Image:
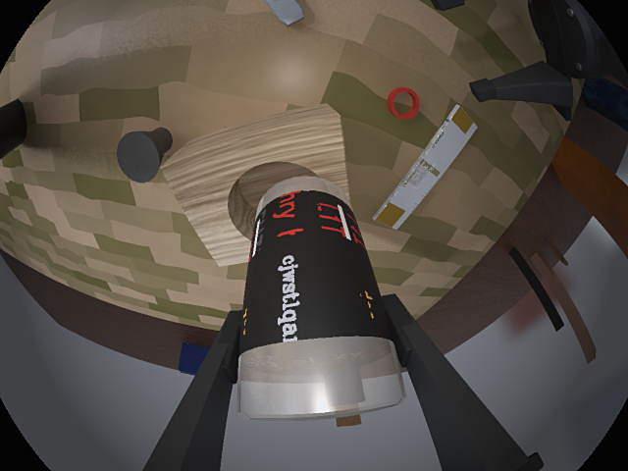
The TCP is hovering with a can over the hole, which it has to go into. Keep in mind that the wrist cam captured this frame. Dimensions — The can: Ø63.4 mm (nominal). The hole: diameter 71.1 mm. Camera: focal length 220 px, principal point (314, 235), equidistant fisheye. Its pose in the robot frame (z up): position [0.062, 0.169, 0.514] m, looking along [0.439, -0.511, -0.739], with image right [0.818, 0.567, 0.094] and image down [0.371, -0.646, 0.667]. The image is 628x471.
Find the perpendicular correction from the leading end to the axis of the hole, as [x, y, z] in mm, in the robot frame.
[-15.6, -6.1, 0.0]
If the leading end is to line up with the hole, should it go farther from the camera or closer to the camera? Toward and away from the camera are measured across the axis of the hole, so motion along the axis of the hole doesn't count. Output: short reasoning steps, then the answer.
Leading end at (304, 216), hole at (279, 210)
Gap along the axis ≈ 3.2 mm
Pushed straight in, it lands at (304, 213)
Its miss has a component of 3.8 px farther from the camera
Scale that way ≈ 1.2 px/mm
Offset = 3.8 / 1.2 = 3.2 mm
=> closer
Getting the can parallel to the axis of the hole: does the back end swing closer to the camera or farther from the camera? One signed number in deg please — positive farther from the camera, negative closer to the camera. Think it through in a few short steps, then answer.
If it were straight, the can would be seen about 37° from end-on
It's seen about 39° from end-on
Its back end leans 39 - 37 = 2° farther from the camera, so its leading end points closer to the camera
=> -2
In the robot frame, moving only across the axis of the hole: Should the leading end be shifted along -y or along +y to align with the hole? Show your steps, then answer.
Move right ≈ -16.4 mm, along [0.84, 0.54, 0.00]
Move farther from the camera ≈ -3.2 mm, along [0.54, -0.84, 0.00]
y: -16.4 × 0.54 + -3.2 × -0.84 = -6.2 mm
=> -y
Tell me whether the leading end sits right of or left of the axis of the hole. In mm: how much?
16.4 mm right
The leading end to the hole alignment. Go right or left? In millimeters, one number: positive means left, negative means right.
16.4
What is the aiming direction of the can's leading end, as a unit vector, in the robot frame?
[-0.01, 0.03, -1.00]
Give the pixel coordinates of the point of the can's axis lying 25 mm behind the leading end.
(306, 243)
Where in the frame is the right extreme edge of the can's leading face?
(347, 215)
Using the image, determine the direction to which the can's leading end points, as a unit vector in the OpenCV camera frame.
[-0.08, -0.69, 0.72]
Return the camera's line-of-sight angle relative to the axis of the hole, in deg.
35
